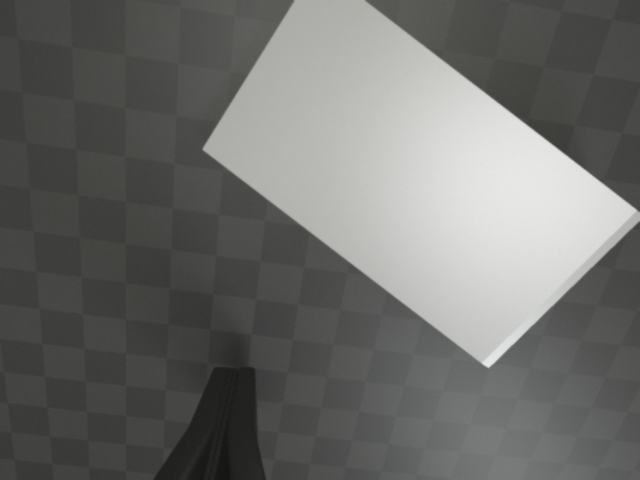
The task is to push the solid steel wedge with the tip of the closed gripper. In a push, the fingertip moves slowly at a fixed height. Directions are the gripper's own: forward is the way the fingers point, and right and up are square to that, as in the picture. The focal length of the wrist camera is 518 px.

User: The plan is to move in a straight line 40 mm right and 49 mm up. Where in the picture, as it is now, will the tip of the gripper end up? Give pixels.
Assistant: (408, 226)

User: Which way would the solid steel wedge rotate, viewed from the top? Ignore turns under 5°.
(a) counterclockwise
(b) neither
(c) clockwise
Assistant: b

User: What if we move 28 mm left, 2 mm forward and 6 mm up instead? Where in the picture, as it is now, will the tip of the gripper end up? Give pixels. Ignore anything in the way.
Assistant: (127, 375)

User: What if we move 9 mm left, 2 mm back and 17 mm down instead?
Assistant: (206, 454)
